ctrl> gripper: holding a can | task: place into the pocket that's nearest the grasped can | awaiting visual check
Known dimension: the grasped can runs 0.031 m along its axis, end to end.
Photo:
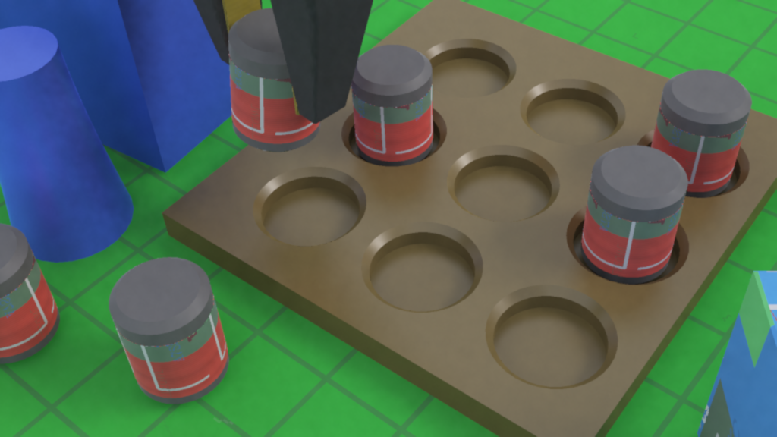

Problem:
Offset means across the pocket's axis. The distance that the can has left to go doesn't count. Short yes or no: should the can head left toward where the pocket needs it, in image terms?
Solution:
No
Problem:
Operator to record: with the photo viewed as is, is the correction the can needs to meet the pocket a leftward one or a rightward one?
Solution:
Rightward
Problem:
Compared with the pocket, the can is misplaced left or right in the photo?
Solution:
Left
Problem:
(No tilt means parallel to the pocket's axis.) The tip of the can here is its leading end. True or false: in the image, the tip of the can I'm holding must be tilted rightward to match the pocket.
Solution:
True
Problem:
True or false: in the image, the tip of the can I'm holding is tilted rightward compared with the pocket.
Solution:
False
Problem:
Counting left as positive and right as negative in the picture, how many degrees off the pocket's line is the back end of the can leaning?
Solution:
-7°
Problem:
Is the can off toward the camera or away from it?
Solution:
away
